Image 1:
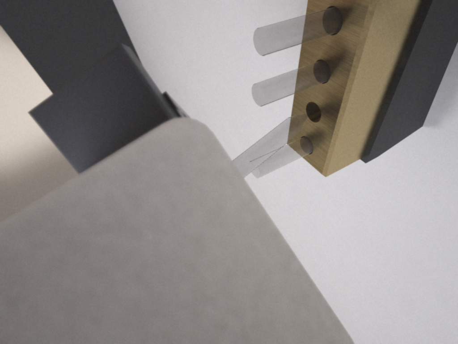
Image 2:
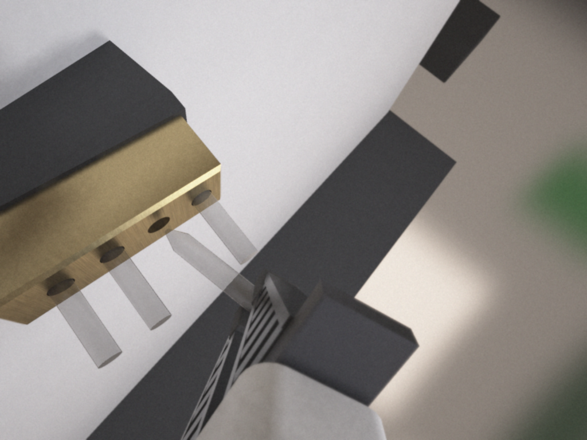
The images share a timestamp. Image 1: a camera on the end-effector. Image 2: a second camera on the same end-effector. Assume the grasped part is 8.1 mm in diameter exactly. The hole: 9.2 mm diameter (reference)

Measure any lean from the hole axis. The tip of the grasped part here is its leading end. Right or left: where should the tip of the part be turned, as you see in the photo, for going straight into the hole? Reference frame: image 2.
right

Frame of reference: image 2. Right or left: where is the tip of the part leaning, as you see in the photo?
left

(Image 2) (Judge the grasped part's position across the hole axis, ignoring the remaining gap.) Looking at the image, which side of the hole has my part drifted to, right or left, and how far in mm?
Right, 1.0 mm

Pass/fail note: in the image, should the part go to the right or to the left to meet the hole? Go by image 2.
To the left

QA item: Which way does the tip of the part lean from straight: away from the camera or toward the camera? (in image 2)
The tip leans 6° away from the camera.

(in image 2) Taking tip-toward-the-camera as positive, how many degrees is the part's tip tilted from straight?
-6 degrees
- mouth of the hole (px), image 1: (313, 112)
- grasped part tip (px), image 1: (305, 115)
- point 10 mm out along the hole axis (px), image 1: (295, 120)
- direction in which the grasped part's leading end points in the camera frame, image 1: [0.76, -0.60, 0.26]
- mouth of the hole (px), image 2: (159, 224)
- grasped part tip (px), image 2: (166, 230)
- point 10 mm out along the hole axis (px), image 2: (174, 245)
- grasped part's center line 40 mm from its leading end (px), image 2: (250, 297)
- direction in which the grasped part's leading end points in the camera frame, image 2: [-0.79, -0.58, 0.21]
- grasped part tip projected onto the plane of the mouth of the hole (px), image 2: (161, 224)
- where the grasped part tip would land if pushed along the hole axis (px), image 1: (311, 113)
